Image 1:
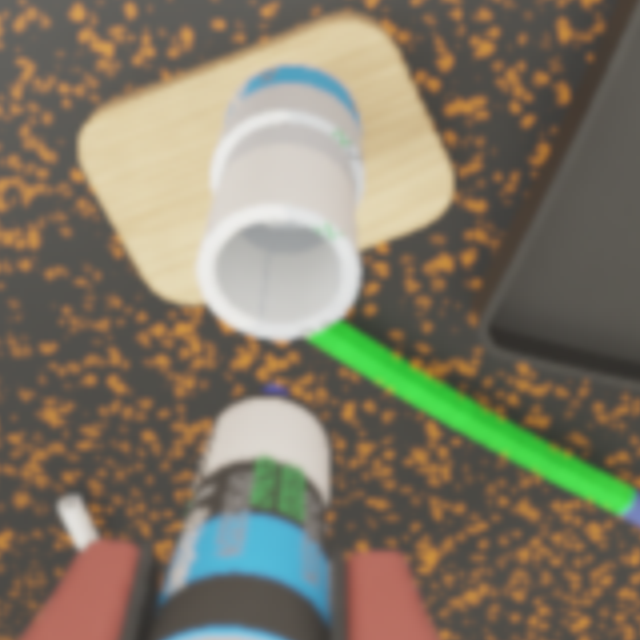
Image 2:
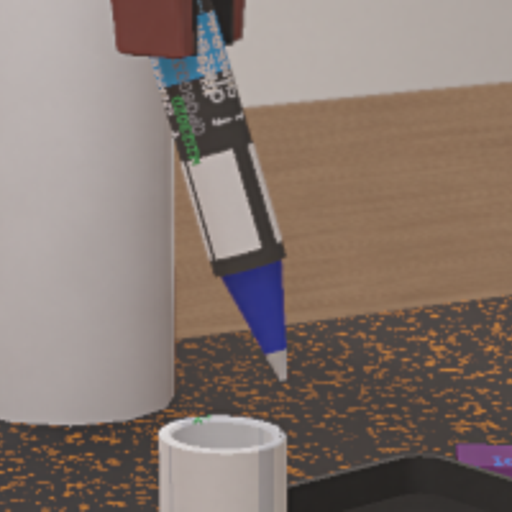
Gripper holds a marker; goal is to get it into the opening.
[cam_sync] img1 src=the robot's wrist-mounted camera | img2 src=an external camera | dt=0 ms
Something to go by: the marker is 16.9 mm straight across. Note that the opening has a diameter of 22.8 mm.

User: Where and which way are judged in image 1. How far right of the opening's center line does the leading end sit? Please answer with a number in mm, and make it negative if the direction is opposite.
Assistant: +1.4

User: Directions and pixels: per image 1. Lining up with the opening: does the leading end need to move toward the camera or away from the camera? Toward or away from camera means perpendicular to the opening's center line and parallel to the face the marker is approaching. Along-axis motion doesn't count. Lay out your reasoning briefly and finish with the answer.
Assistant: Image 1: leading end at [276, 388], opening at [278, 275]
Image 2: leading end at [283, 379], opening at [222, 433]
Let g be the gap along the axis, d the offset away from image 1's camera, and s the offset to the right in image 1
s ≈ 1.4 mm
In image 1 it looks 20.4 mm out along the axis: 0.51 g + 0.86 d - 0.01 s = 20.4
In image 2 it looks 12.0 mm out along the axis: 0.96 g - 0.15 d + 0.24 s = 12.0
Solving: g = 14.5 mm, d = 15.1 mm
Answer: toward

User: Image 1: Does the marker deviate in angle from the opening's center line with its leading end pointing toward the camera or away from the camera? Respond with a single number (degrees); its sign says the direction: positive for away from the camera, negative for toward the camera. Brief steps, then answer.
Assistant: If it were straight, the marker would be seen about 37° from end-on
It's seen about 19° from end-on
Its tail end leans 37 - 19 = 18° toward the camera, so its leading end points away from the camera
Answer: +18
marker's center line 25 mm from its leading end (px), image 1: [269, 439]
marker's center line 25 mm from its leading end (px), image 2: [251, 270]
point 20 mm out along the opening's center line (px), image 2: [221, 346]
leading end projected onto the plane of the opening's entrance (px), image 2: [284, 443]
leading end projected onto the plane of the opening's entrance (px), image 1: [280, 343]

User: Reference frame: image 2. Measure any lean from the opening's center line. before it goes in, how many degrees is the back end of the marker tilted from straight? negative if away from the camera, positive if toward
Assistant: -9°

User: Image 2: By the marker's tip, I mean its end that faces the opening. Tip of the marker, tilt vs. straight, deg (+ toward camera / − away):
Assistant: 9°
